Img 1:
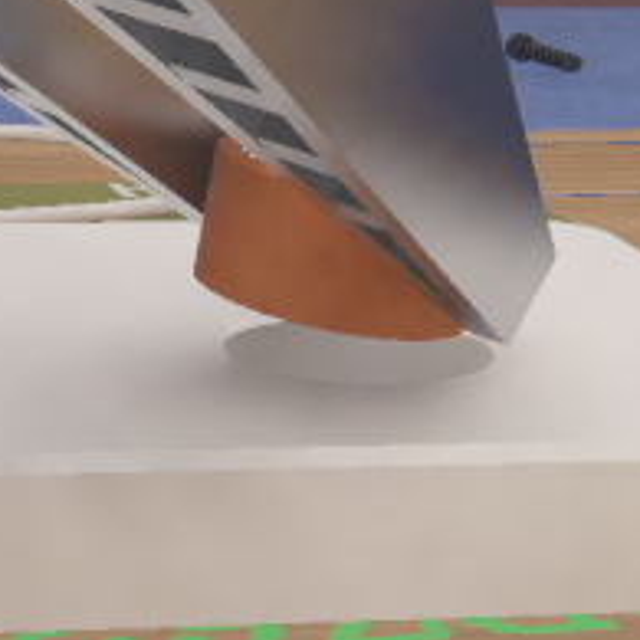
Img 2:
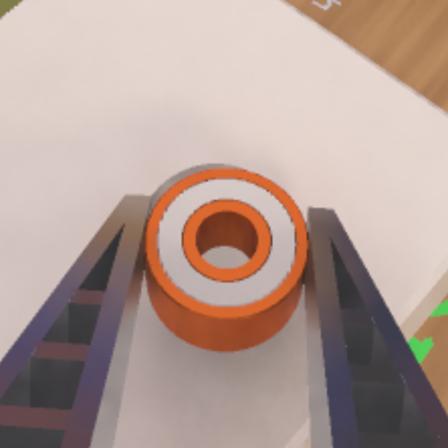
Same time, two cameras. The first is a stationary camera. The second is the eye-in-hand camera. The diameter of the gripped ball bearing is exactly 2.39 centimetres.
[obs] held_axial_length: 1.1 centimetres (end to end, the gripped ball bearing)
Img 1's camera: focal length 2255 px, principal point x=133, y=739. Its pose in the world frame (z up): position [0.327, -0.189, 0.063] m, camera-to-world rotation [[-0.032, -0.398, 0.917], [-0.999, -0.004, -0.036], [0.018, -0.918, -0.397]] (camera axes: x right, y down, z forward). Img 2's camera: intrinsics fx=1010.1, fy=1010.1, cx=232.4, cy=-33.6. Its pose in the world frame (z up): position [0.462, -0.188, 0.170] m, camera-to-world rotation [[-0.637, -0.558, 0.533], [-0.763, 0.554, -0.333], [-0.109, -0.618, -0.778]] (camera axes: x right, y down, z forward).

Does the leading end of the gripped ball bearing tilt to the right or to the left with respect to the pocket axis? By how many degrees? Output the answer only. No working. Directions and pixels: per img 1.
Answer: Left, 9°
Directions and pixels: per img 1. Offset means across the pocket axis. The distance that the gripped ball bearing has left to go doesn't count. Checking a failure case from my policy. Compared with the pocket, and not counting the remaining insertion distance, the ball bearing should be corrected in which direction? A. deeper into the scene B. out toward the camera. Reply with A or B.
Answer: A
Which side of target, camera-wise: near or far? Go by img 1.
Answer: Near.
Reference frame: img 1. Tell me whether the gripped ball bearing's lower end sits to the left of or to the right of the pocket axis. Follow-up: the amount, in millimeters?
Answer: Left, 2.7 mm
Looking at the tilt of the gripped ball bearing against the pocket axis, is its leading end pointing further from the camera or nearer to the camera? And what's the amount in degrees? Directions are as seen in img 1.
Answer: Further, 1°
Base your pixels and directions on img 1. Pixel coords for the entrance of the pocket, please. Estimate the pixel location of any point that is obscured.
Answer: x=358, y=349
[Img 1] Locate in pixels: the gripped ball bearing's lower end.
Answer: x=330, y=296
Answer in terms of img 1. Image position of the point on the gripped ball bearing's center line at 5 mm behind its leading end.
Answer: x=342, y=238
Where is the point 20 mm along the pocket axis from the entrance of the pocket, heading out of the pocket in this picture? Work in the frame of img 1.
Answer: x=371, y=123
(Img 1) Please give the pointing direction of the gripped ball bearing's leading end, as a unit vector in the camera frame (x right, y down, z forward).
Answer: [-0.17, 0.89, 0.42]
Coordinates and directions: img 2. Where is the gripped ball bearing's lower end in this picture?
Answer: x=224, y=273
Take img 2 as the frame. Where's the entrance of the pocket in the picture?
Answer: x=210, y=231
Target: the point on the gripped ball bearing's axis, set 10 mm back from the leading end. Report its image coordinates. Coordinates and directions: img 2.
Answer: x=226, y=242
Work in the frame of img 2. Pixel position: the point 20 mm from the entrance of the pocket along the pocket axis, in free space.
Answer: x=193, y=175
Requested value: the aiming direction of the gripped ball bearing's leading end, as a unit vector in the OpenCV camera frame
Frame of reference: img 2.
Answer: [-0.04, 0.67, 0.74]
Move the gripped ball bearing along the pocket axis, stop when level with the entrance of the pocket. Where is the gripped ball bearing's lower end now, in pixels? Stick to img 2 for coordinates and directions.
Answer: x=229, y=290
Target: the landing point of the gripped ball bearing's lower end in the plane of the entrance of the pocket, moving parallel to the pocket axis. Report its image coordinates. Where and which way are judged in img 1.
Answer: x=326, y=376
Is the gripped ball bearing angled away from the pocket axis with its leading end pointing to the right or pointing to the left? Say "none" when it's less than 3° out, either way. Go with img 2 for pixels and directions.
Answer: Left
